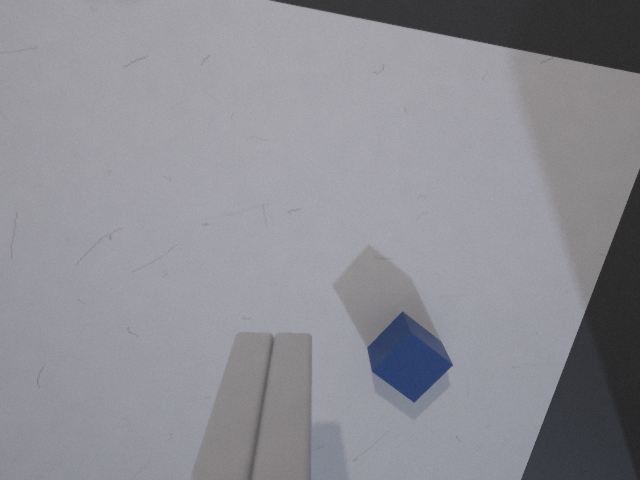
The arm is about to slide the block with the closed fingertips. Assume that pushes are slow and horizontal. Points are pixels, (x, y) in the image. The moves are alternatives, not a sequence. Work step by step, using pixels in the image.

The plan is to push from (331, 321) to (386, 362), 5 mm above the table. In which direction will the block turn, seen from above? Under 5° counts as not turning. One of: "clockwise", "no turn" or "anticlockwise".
Center of mass: (408, 356)
Looking along the push, its line passes 9 mm right of the center of mass.
Pushing on the right turns it counterclockwise.
Answer: anticlockwise

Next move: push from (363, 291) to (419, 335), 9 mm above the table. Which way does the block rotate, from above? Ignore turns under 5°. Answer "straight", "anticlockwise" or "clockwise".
Center of mass: (408, 356)
Looking along the push, its line passes 10 mm left of the center of mass.
Pushing on the left turns it clockwise.
Answer: clockwise

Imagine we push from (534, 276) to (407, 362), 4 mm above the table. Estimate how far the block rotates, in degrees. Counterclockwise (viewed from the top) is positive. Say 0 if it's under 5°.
Center of mass: (408, 356)
Looking along the push, its line passes 5 mm left of the center of mass.
Pushing on the left turns it clockwise.
Answer: -52

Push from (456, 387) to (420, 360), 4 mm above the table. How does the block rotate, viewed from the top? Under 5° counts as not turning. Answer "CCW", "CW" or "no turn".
Center of mass: (408, 356)
The line of the push goes through the center of mass.
That leaves almost no lever to turn it.
Answer: no turn
